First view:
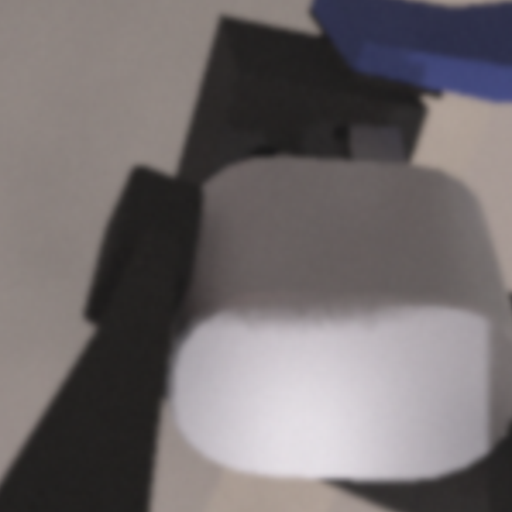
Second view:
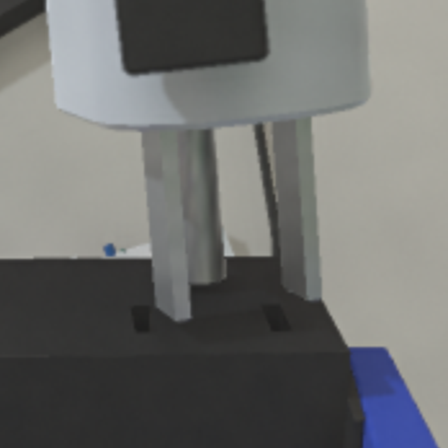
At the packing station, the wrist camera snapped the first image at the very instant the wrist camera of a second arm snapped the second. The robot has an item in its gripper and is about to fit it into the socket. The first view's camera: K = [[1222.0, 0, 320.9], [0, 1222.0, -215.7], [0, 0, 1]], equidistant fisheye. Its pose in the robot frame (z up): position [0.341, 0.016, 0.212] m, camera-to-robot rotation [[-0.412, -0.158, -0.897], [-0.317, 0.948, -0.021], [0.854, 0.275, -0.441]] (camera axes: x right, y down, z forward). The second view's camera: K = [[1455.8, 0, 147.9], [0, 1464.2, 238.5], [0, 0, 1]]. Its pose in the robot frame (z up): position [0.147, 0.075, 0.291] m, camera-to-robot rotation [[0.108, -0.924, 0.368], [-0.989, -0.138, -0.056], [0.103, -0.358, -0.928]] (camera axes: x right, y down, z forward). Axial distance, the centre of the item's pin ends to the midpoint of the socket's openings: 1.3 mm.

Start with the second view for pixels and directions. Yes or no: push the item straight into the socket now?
No. Swing the item's back end 6.4° to the right and 7.0° toward the viewer, pivoting on its leading end. Twist it 11.3° clockwise, as seen from its back end. Shift the item 2 mm to the left and 2 mm away from the viewer. Then guide it straight in.
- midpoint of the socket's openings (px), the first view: [307, 171]
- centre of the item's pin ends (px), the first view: [329, 169]
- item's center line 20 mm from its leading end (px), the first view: [336, 257]
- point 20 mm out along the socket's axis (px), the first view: [338, 249]
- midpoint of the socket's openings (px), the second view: [203, 298]
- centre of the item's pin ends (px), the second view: [221, 295]
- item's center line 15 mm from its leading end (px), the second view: [209, 139]
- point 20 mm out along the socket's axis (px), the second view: [210, 98]
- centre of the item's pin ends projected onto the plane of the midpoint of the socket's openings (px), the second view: [220, 307]
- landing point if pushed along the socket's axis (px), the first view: [328, 164]

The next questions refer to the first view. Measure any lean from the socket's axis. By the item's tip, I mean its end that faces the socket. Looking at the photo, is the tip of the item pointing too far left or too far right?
It's pointing too far right.

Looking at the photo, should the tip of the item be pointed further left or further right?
It should be pointed further left.
